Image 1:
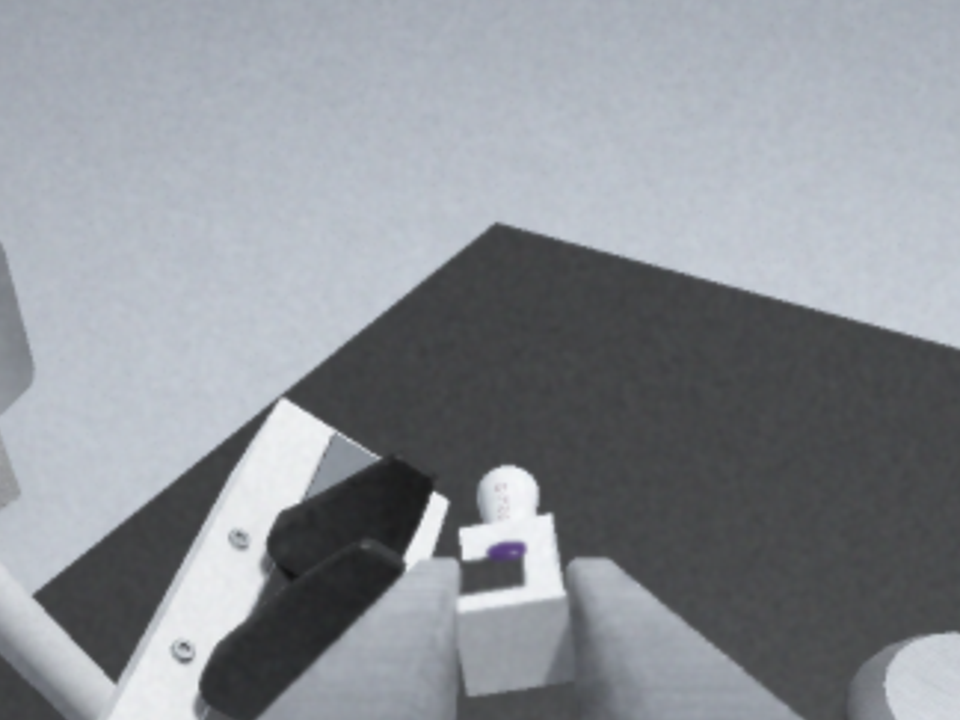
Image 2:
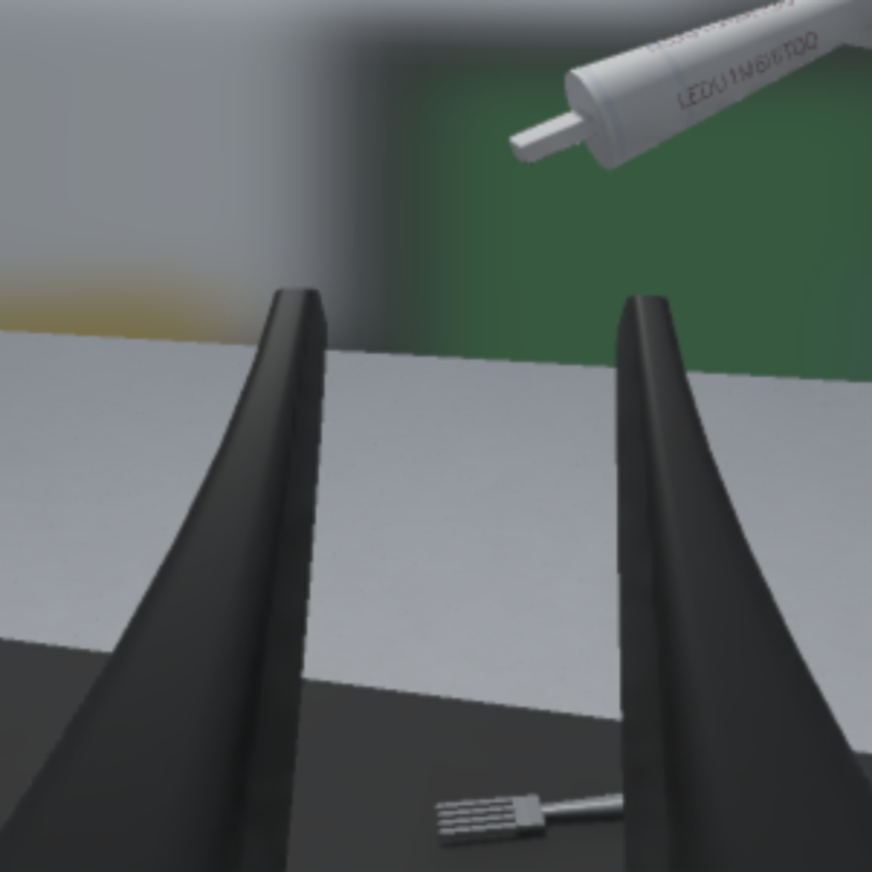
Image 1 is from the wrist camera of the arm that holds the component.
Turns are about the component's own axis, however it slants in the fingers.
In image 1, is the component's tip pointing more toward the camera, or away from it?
away
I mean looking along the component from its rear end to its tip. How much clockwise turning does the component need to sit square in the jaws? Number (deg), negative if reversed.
10
